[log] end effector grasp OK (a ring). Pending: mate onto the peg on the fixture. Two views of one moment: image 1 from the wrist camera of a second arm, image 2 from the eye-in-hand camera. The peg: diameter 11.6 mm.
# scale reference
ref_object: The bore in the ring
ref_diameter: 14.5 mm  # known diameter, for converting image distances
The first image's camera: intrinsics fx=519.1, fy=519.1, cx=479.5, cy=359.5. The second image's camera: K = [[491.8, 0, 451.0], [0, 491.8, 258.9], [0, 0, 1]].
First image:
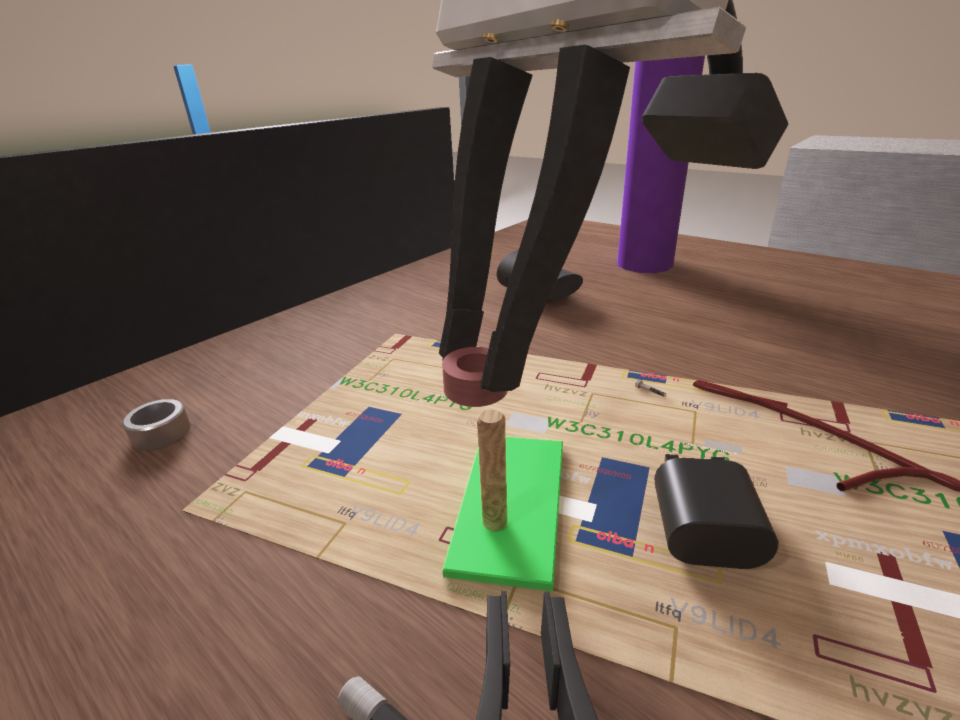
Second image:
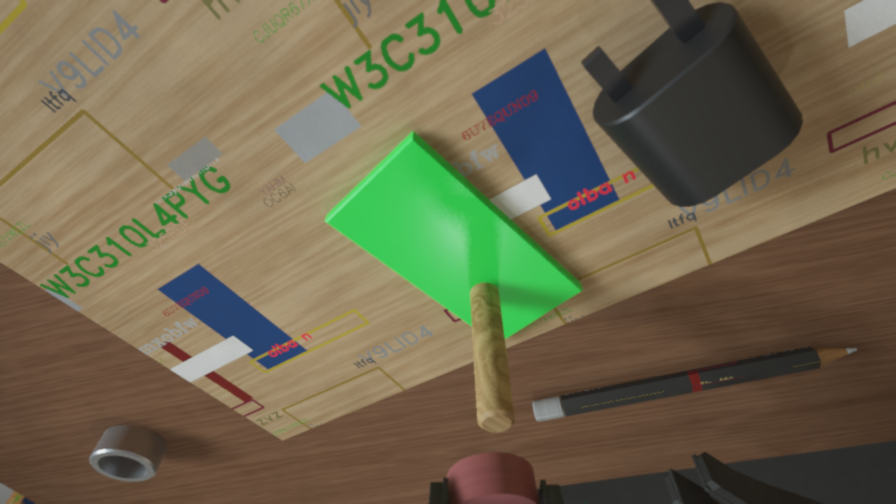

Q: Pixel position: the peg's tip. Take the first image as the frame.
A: (490, 416)

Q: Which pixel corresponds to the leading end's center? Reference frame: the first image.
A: (476, 388)

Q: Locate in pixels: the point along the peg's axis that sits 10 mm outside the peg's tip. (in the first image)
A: (490, 395)

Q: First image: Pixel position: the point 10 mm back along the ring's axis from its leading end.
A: (475, 366)

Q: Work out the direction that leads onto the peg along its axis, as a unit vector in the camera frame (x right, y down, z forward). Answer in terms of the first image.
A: [0.04, 0.87, 0.49]

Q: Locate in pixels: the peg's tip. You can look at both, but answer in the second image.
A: (496, 424)

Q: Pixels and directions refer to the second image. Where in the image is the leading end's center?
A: (490, 474)

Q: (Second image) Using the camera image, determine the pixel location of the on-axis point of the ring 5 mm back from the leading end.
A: (491, 491)

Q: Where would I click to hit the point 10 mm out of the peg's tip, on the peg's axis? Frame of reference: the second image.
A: (499, 454)

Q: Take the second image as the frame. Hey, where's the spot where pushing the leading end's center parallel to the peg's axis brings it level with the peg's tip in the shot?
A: (487, 432)

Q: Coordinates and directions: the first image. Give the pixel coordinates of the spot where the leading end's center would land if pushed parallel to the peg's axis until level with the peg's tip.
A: (477, 417)

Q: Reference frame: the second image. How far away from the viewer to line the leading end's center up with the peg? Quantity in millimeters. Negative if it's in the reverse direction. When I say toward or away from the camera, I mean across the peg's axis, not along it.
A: -4

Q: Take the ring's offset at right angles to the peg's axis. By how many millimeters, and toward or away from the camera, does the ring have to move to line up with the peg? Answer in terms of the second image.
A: 4 mm toward the camera.

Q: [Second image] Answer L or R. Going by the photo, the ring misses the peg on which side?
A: L

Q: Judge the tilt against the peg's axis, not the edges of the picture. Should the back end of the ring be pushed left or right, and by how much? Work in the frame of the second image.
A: Left, 1.6°

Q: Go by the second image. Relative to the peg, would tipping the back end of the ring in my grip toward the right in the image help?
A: No
